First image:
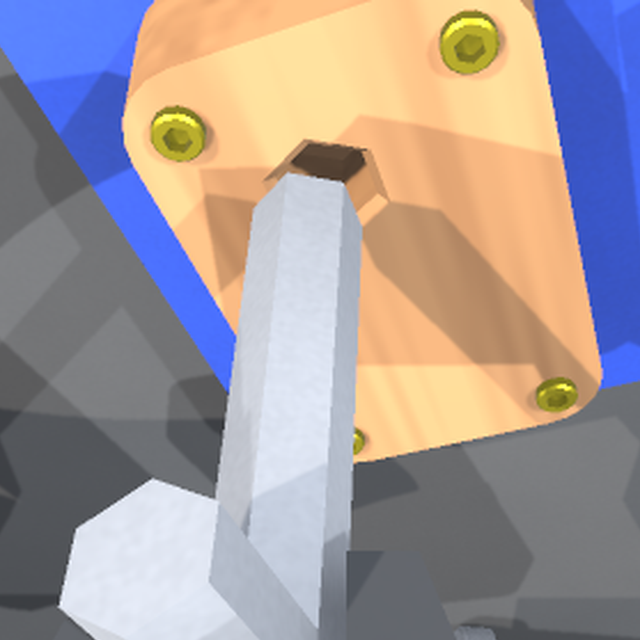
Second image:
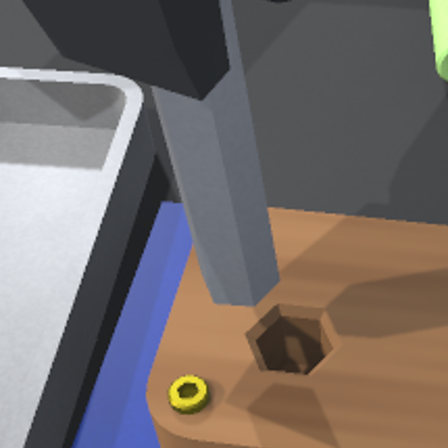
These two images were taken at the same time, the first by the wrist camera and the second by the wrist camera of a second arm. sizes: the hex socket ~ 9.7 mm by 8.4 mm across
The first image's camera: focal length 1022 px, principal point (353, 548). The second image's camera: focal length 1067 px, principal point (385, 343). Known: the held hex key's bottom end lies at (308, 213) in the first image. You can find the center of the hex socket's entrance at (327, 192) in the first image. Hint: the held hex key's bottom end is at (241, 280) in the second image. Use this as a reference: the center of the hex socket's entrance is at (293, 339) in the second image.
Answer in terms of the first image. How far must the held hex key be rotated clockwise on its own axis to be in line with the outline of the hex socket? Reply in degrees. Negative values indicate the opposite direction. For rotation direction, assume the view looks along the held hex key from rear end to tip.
1
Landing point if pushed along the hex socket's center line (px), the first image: (310, 142)
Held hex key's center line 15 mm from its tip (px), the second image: (221, 189)
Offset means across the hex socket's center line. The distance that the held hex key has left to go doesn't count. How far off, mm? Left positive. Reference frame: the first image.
2 mm
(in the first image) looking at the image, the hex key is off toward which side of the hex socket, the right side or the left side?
the left side
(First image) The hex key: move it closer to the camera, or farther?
Farther
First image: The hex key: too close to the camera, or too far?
Too close
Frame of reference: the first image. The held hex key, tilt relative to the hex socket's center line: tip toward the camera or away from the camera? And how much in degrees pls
1° away
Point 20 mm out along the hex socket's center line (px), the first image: (326, 350)
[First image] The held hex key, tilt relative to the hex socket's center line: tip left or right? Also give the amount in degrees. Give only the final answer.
2° right
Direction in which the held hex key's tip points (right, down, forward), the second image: [0.03, 0.58, 0.81]
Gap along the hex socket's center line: 10 mm
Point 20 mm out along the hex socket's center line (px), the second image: (281, 224)
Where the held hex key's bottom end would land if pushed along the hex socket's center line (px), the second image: (249, 331)
